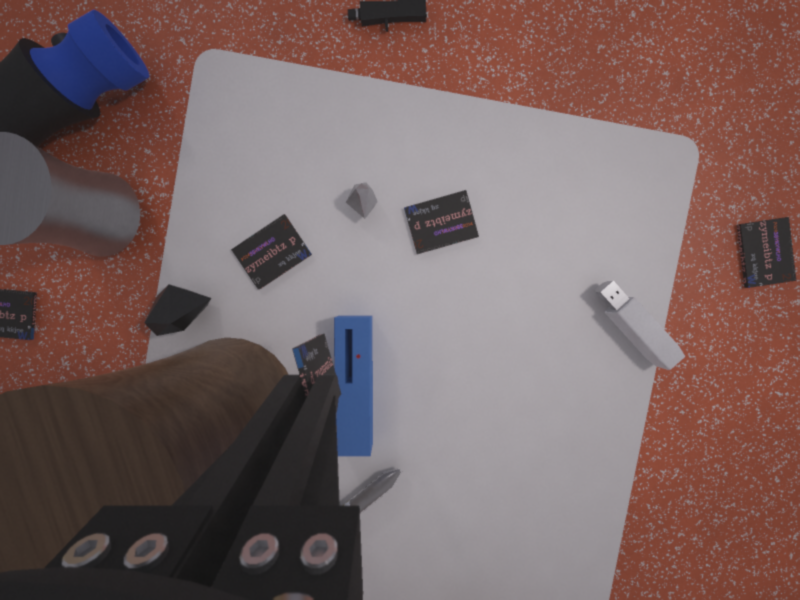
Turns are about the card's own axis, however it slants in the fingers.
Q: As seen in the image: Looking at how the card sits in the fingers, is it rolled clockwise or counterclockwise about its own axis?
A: Counterclockwise
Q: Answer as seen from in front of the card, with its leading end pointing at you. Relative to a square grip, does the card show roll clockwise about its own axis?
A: Yes
